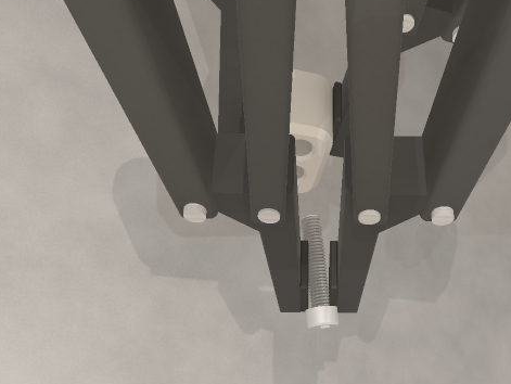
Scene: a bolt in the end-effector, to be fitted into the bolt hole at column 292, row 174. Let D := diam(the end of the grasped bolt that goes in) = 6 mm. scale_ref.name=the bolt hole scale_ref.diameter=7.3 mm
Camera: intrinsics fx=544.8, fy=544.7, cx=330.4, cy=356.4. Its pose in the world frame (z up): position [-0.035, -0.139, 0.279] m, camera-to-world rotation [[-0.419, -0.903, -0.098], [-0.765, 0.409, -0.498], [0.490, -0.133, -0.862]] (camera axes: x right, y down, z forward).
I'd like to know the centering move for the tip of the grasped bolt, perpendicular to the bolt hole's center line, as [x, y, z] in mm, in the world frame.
[0.2, 2.8, -8.1]
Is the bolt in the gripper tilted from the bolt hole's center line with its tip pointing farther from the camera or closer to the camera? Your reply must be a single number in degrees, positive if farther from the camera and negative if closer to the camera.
-15
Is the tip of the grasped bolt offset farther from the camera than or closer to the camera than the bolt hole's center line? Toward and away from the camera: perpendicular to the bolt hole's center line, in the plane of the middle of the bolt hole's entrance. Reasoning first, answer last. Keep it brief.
Tip at (310, 218), bolt hole at (292, 174)
Gap along the axis ≈ 20.3 mm
Pushed straight in, it lands at (311, 162)
Its miss has a component of 13.3 px closer to the camera
Scale that way ≈ 2.13 px/mm
Offset = 13.3 / 2.13 = 6.2 mm
=> closer
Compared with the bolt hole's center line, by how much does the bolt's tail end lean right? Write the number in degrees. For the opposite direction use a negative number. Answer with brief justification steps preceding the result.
Tip at (310, 218)
30 mm back along its center line: (322, 317)
If it were straight, that would be at (309, 310)
The difference has a component of 13.9 px right
At about 3.51 px/mm, that's 13.9 / 3.51 = 4.0 mm
Its tail end leans asin(4.0 / 30) = 8° that way, so its tip points left
=> 8
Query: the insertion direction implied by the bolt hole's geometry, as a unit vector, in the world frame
[0.81, -0.55, -0.17]
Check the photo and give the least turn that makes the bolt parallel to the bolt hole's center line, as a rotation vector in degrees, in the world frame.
[4, 10, -13]
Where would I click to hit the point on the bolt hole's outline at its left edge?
(281, 174)
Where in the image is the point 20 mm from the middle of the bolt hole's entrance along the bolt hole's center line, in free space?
(291, 228)
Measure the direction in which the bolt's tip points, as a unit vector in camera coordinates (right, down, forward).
[-0.12, -0.99, 0.08]
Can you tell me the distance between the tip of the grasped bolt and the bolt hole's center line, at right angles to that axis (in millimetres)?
8.5 mm
